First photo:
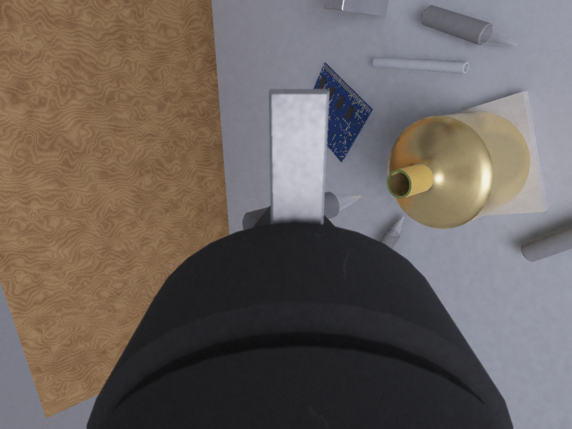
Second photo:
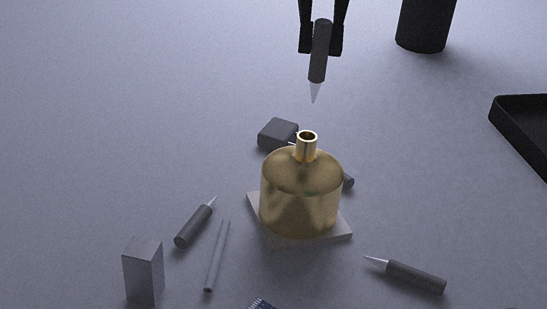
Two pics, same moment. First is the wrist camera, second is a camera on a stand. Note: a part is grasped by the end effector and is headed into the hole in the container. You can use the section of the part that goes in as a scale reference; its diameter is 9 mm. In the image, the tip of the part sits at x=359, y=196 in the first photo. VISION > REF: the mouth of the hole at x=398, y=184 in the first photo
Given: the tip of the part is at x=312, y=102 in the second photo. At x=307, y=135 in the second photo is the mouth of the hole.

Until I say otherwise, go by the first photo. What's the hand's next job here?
It's lined up and straight, so push it straight in.
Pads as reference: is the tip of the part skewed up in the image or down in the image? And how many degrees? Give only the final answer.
0 degrees
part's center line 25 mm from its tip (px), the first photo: x=319, y=207
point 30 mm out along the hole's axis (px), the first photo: x=358, y=195
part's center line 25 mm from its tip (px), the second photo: x=317, y=71
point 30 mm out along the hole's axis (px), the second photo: x=311, y=100
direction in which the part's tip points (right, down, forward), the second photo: [-0.07, 0.81, 0.58]
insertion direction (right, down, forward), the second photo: [-0.07, 0.81, 0.59]
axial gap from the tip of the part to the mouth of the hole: 2.9 cm
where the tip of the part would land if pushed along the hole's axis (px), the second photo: x=308, y=136
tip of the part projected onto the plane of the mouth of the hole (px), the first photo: x=397, y=185
